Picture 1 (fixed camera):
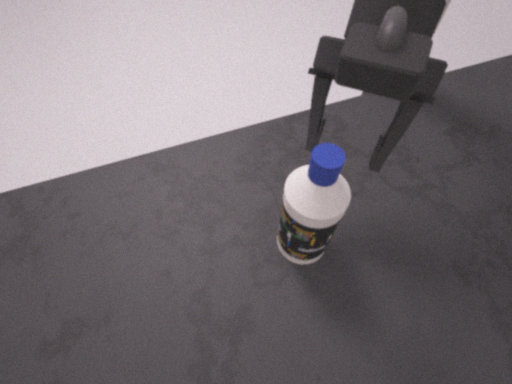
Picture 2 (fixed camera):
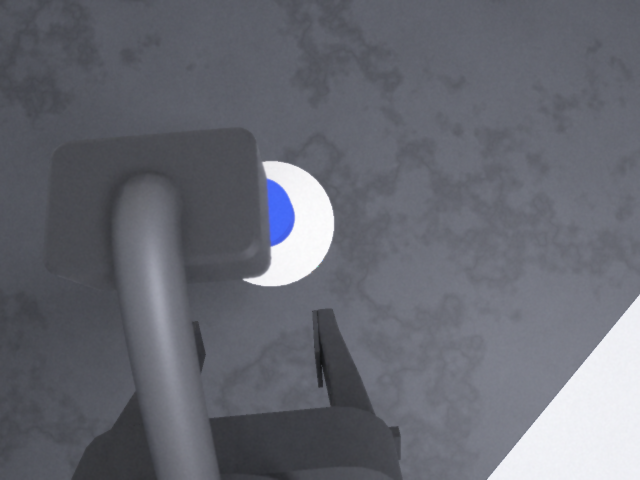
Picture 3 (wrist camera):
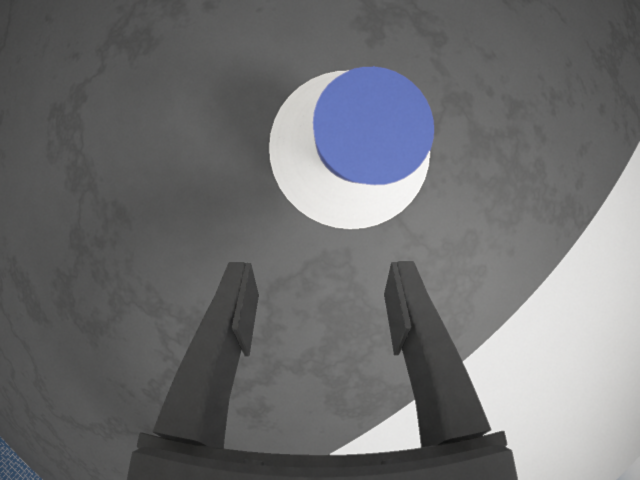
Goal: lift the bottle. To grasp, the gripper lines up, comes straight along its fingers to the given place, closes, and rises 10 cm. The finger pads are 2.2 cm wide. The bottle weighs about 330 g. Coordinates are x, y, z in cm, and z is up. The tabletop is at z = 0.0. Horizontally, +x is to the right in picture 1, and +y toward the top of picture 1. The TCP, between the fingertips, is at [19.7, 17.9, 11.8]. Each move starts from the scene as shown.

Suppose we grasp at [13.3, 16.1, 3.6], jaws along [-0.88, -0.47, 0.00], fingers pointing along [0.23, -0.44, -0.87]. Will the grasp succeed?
No.

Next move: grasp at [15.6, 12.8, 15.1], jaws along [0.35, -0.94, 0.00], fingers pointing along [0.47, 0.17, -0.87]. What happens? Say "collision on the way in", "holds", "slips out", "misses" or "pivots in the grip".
holds

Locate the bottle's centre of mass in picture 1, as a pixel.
[309, 215]

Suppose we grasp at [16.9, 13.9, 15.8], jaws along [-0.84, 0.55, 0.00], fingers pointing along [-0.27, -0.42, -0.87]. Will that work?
Yes.

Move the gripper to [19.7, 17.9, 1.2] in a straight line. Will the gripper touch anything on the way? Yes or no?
Yes

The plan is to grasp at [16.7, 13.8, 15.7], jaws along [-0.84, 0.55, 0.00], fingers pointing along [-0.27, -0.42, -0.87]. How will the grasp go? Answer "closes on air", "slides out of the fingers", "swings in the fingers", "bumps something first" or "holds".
holds

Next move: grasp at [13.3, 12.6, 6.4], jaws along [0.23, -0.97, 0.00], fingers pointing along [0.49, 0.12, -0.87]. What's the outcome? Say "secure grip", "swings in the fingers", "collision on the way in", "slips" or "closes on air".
slips

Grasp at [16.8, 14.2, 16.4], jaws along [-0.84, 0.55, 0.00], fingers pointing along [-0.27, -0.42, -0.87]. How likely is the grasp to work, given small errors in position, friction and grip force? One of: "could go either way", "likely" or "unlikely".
likely

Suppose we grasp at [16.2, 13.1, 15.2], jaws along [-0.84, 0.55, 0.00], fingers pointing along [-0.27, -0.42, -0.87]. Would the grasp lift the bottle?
Yes.

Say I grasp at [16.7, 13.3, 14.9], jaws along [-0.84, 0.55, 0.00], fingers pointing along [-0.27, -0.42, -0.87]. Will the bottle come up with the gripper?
Yes.
